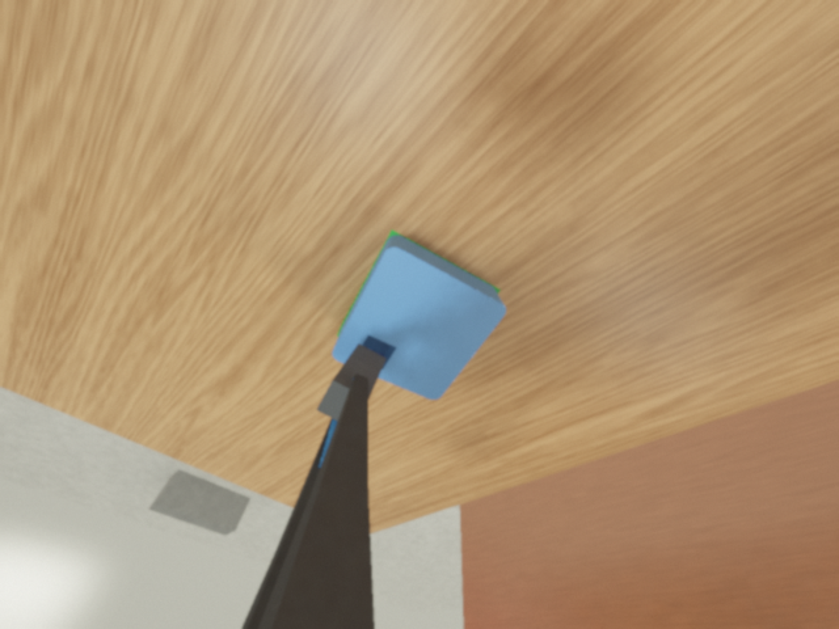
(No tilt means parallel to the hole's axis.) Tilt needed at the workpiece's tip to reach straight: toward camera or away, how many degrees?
Toward, 9.1°
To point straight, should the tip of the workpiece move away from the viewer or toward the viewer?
toward
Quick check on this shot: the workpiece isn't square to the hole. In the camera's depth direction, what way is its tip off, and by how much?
Away from the camera, 9.1°
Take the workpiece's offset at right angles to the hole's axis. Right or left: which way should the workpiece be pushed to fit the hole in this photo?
It should be pushed to the right.
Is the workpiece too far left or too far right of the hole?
left
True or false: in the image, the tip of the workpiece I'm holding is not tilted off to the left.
True
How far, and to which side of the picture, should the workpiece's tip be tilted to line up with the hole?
8.4° to the left
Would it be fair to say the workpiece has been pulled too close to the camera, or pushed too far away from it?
pushed
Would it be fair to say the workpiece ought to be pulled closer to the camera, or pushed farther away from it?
pulled
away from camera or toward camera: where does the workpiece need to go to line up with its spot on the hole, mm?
toward camera, 4.0 mm
